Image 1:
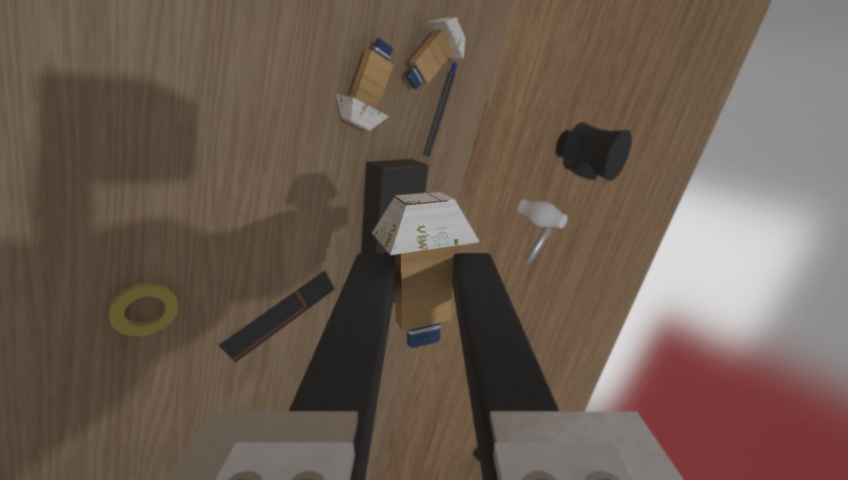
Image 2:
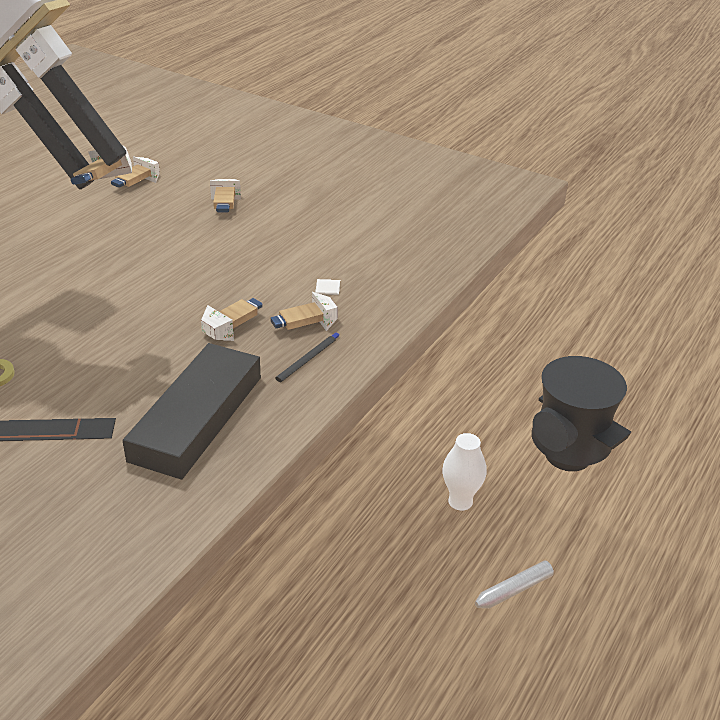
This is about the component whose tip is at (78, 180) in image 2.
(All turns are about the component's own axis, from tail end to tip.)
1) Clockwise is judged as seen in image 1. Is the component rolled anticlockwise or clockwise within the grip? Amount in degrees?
Anticlockwise, 22°

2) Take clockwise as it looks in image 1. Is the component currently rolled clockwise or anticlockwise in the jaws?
Anticlockwise

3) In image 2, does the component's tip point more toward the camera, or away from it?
Toward

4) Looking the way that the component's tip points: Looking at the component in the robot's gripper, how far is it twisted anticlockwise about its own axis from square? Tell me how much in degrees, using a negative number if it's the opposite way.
22
